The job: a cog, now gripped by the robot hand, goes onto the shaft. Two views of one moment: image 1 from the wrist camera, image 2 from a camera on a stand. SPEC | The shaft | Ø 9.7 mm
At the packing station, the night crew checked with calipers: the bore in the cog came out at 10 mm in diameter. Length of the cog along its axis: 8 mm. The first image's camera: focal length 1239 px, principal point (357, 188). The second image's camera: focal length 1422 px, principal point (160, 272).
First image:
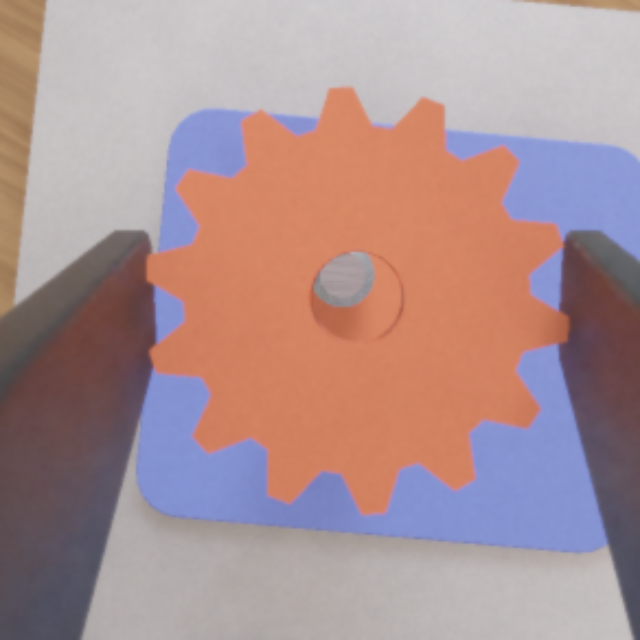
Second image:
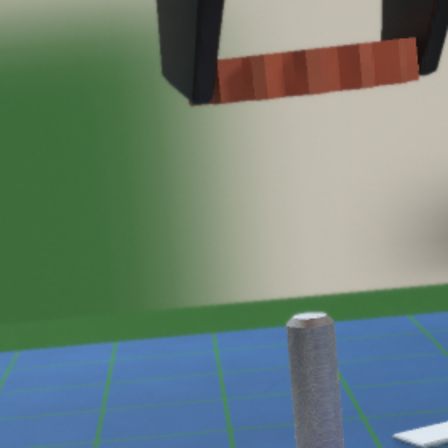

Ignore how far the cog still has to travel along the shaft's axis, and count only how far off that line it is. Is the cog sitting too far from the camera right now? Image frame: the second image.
No

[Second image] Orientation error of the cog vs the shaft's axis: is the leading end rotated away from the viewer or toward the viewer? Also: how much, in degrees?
0 degrees

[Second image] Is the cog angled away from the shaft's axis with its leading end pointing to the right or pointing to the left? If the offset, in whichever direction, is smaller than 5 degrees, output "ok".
ok
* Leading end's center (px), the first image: (357, 296)
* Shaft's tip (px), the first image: (342, 274)
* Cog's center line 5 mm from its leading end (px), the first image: (357, 297)
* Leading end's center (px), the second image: (302, 92)
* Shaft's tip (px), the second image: (309, 315)
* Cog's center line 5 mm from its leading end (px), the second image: (300, 67)
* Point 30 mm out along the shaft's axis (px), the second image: (297, 166)
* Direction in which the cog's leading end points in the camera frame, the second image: [0.11, 0.98, 0.14]
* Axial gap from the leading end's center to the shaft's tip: 44.3 mm
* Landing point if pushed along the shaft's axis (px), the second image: (320, 315)
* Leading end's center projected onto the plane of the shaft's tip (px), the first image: (352, 287)

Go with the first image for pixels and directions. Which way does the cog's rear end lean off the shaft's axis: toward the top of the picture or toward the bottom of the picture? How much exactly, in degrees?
0 degrees
